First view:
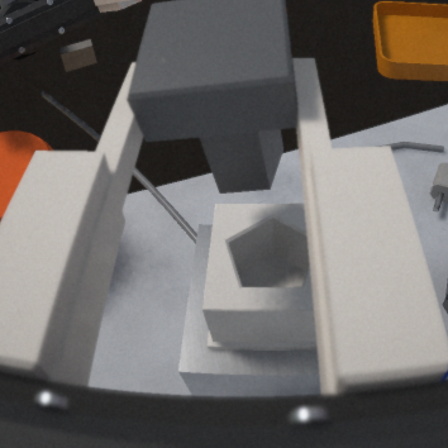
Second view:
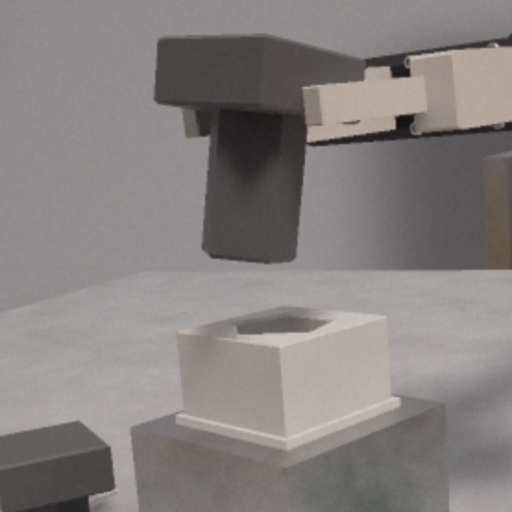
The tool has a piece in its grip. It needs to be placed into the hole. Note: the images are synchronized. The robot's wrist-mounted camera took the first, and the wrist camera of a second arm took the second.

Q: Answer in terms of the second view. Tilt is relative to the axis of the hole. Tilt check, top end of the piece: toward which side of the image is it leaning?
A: Right

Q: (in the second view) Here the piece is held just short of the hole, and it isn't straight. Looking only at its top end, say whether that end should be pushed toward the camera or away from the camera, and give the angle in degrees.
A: Toward the camera, 3°

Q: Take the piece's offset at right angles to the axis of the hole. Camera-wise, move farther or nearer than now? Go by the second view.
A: Farther

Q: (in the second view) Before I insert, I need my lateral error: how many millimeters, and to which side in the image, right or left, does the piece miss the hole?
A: 9.1 mm, left
